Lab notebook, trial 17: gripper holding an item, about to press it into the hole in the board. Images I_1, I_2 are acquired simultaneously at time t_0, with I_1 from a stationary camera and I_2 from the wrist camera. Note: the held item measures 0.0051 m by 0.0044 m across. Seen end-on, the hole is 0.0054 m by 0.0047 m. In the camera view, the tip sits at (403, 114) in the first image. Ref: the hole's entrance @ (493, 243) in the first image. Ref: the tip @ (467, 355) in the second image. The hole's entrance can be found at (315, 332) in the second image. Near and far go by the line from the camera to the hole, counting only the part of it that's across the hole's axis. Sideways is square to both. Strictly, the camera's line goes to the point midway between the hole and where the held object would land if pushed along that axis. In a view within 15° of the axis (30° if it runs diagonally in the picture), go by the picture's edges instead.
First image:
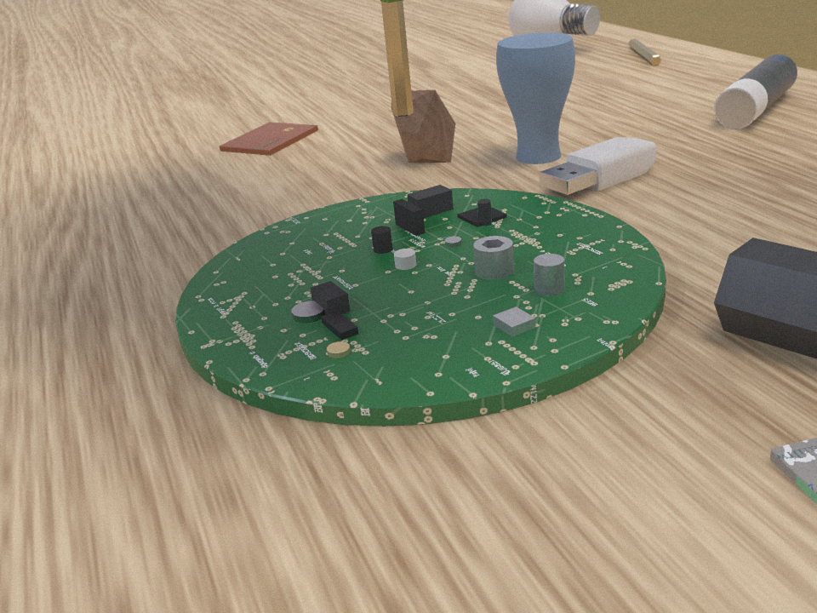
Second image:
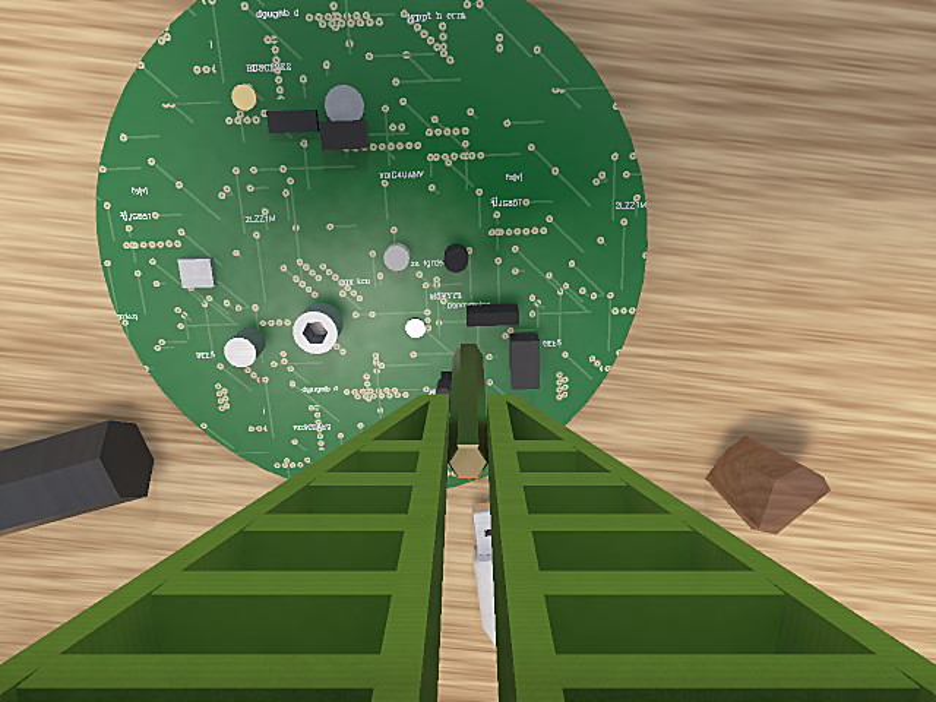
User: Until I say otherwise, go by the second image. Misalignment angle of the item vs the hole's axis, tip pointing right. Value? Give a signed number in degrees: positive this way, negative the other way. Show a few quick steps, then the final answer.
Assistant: Tip at (467, 355)
30 mm back along its center line: (467, 430)
If it were straight, that would be at (467, 430)
The difference has a component of 0.0 px right
At about 7.52 px/mm, that's 0.0 / 7.52 = 0.0 mm
Its back end leans asin(0.0 / 30) = 0° that way
Answer: 0

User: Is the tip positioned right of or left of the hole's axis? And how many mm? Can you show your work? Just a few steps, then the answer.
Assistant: Tip at (467, 355), hole at (315, 332)
Gap along the axis ≈ 25.6 mm
Pushed straight in, it lands at (467, 314)
Its miss has a component of 137.4 px right
Scale that way ≈ 4.84 px/mm
Offset = 137.4 / 4.84 = 28.4 mm
Answer: right, 28.4 mm

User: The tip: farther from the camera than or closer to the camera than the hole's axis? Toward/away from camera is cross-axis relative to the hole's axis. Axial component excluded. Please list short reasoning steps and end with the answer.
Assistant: The second image: tip at (467, 355), hole at (315, 332)
The first image: tip at (403, 114), hole at (493, 243)
Let g be the gap along the axis, d the offset away from the second image's camera, and s the offset to the right in the second image
s ≈ 28.4 mm
In the second image it looks -11.3 mm out along the axis: 0.36 g + 0.9 d - 0.24 s = -11.3
In the first image it looks 33.4 mm out along the axis: 0.92 g + 0.08 d + 0.39 s = 33.4
Solving: g = 25.6 mm, d = -15.2 mm
Answer: closer
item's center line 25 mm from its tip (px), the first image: (392, 9)
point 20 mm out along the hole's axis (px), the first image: (488, 162)
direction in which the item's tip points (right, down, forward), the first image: [0.10, 0.89, 0.46]
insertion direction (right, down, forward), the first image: [0.10, 0.89, 0.46]
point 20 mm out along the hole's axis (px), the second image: (292, 366)
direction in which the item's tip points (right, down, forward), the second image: [0.00, -0.33, 0.95]
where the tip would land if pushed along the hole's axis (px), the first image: (412, 210)

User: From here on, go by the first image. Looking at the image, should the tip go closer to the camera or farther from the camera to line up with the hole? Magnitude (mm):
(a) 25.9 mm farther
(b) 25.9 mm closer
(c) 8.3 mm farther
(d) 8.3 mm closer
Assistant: b

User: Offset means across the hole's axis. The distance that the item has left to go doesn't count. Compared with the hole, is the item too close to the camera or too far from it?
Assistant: Too far
